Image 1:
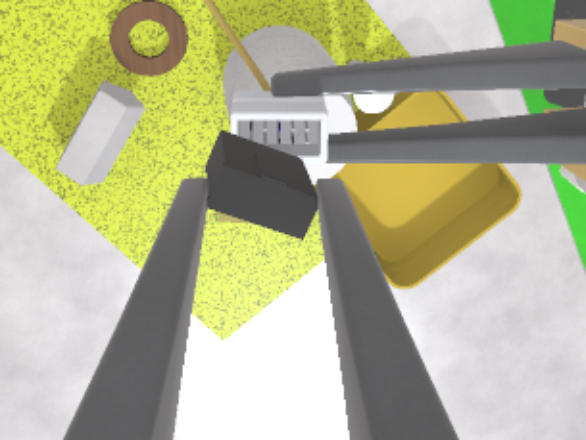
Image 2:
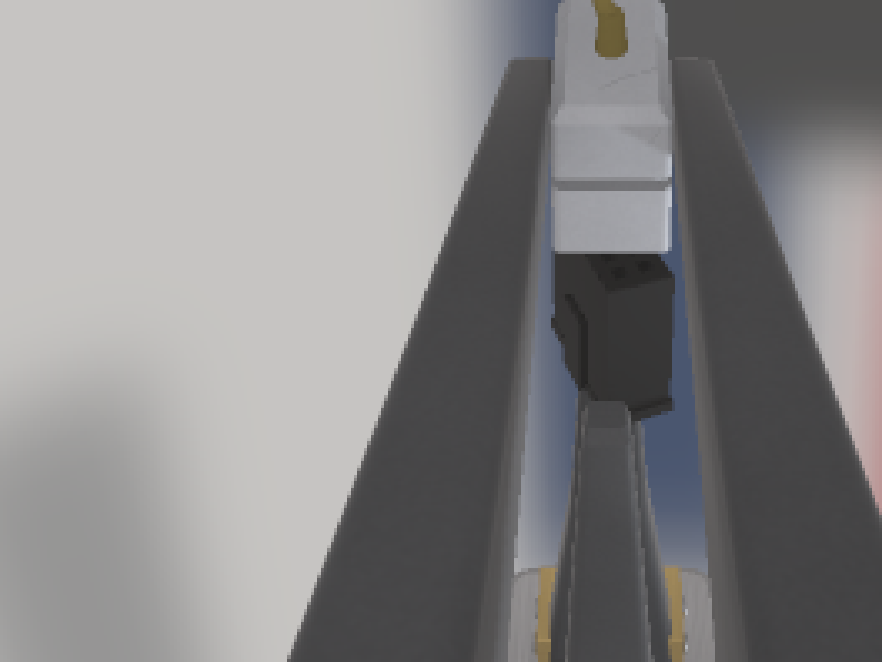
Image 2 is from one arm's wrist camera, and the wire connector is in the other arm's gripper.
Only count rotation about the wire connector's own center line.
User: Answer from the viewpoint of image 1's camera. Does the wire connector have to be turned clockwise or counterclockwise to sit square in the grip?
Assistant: counterclockwise
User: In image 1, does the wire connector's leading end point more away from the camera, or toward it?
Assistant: away
